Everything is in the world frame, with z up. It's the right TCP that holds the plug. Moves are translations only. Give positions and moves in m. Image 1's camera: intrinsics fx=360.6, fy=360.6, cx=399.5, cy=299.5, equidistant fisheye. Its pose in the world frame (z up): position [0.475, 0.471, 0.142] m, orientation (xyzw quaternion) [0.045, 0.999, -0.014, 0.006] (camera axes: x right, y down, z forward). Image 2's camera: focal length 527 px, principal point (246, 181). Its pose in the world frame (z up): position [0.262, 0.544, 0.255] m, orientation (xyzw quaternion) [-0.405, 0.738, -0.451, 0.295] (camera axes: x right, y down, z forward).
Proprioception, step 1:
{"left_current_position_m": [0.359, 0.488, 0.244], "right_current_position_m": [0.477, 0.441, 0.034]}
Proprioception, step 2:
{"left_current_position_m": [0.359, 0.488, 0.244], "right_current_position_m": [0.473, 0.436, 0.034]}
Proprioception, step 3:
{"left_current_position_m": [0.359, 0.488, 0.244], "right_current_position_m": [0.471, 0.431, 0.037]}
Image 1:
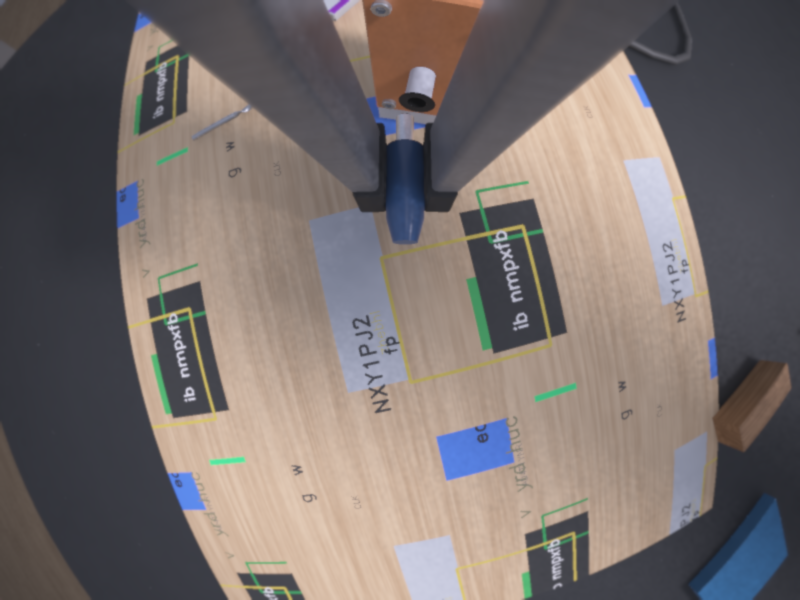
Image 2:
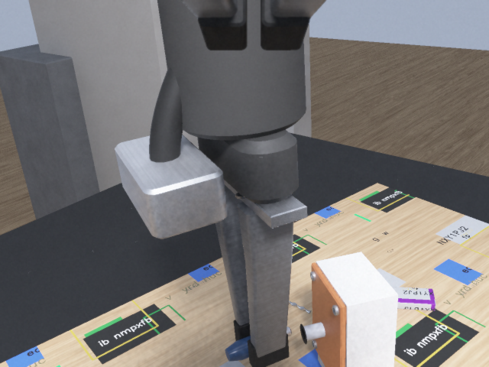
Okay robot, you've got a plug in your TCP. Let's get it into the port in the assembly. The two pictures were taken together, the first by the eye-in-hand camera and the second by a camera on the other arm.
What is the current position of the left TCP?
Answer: [0.359, 0.488, 0.244]
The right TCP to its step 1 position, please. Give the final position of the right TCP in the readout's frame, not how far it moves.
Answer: [0.477, 0.441, 0.034]
